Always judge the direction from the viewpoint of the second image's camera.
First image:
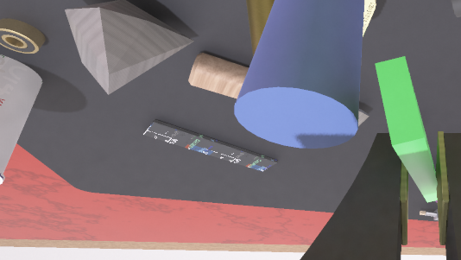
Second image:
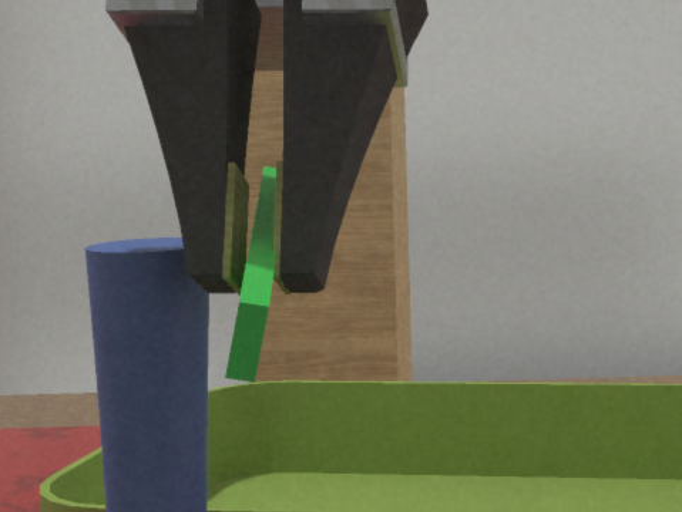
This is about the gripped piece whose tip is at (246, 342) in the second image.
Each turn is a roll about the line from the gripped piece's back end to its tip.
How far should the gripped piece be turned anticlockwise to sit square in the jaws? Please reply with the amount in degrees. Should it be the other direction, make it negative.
13
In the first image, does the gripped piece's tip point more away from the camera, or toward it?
away
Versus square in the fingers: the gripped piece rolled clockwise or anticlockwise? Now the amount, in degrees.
clockwise, 13°
